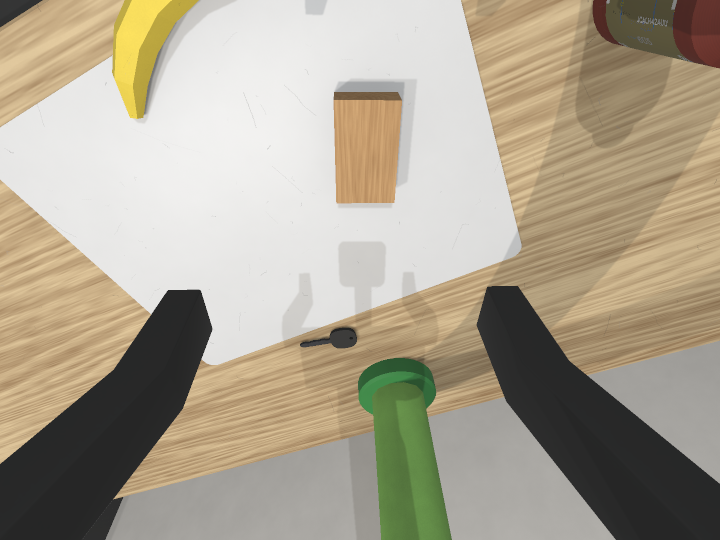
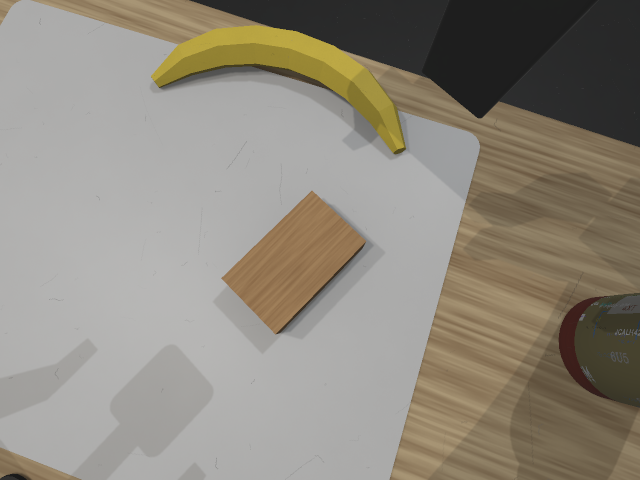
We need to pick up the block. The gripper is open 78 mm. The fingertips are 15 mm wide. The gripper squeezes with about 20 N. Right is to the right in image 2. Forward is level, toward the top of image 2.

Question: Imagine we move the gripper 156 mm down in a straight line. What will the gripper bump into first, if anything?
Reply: Nothing
